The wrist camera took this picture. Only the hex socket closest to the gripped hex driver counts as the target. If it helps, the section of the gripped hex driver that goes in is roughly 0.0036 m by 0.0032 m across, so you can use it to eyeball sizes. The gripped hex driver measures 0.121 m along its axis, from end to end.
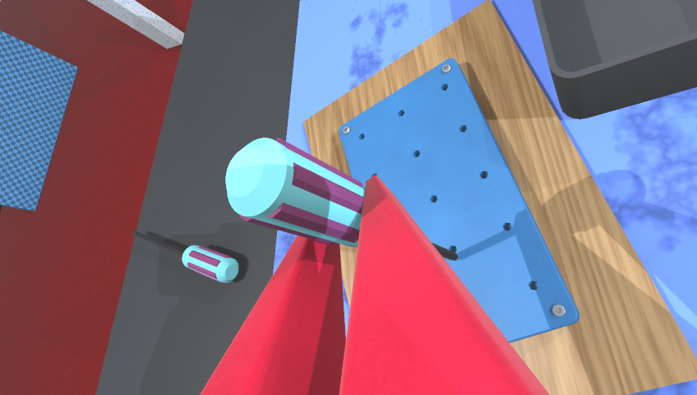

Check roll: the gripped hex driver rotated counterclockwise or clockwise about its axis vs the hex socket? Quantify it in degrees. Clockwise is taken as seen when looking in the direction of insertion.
Unclear from this view: somewhere between 5° clockwise and 24° counterclockwise. A closer look or another angle would help.
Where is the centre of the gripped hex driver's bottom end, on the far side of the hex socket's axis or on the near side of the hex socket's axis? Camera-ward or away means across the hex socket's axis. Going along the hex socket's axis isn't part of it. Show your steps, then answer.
Tip at (454, 256), hex socket at (452, 249)
Gap along the axis ≈ 3.1 mm
Pushed straight in, it lands at (456, 257)
Its miss has a component of 6.9 px to the near side
Scale that way ≈ 2.23 px/mm
Offset = 6.9 / 2.23 = 3.1 mm
Answer: Near side
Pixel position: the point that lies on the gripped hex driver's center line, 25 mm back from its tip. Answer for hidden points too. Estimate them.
(432, 248)
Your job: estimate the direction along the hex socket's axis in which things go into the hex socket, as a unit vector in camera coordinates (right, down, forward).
[0.53, 0.24, 0.81]
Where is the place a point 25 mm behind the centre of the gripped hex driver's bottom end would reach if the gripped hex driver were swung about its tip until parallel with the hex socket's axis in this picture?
(432, 248)
